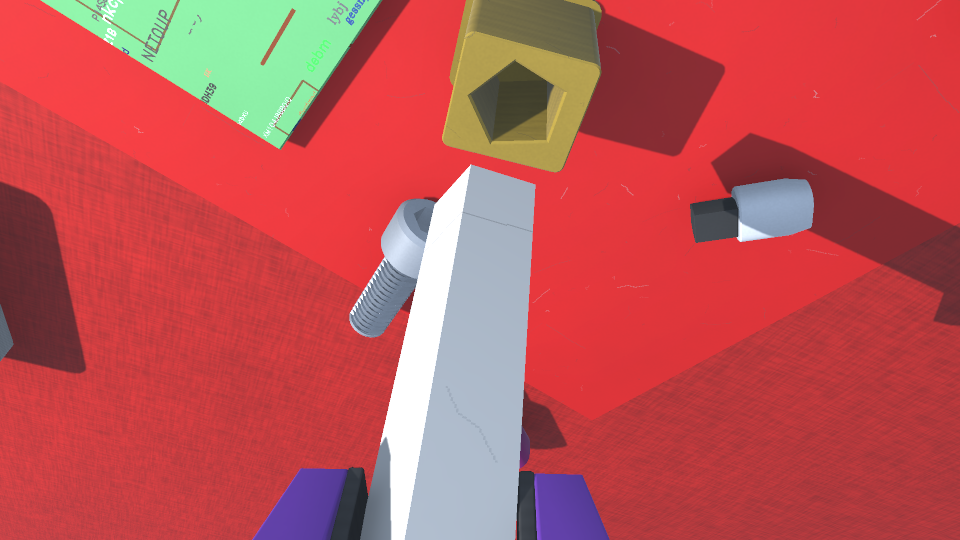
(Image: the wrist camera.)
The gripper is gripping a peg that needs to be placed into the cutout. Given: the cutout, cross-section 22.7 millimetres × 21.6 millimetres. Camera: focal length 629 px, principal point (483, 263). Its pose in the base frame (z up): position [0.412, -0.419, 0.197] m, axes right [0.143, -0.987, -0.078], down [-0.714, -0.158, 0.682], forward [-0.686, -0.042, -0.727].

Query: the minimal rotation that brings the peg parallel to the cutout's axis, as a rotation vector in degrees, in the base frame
[0, 3, 0]

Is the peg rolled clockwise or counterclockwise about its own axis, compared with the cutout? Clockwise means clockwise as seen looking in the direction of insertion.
counterclockwise

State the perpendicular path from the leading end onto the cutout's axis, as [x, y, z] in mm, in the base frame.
[5.1, -3.8, 0.0]

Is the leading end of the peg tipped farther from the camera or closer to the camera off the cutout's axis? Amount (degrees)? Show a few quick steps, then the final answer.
Leading end at (489, 207)
50 mm back along its center line: (461, 415)
If it were straight, that would be at (465, 408)
The difference has a component of 8.3 px farther from the camera
At about 3.63 px/mm, that's 8.3 / 3.63 = 2.3 mm
Its rear end leans asin(2.3 / 50) = 3° that way, so its leading end points closer to the camera
=> closer, 3°

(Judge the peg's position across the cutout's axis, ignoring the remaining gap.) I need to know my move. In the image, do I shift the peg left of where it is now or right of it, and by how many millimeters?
Right of it, 4.3 mm

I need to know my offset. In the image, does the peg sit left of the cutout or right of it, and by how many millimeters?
Left of it, 4.3 mm

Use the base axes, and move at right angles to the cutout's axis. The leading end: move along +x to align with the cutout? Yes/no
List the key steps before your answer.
Move right ≈ 4.3 mm, along [0.08, -1.00, 0.00]
Move farther from the camera ≈ -4.7 mm, along [-1.00, -0.08, 0.00]
x: 4.3 × 0.08 + -4.7 × -1.0 = 5.0 mm
=> yes

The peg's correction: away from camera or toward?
Toward the camera.

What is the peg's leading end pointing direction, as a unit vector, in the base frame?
[0.05, -0.01, -1.00]
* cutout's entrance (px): (517, 108)
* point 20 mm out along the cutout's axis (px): (514, 153)
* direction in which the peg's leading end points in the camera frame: [0.09, -0.71, 0.69]

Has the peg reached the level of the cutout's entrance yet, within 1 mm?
no
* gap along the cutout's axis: 34.3 mm
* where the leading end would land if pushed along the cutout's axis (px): (498, 123)
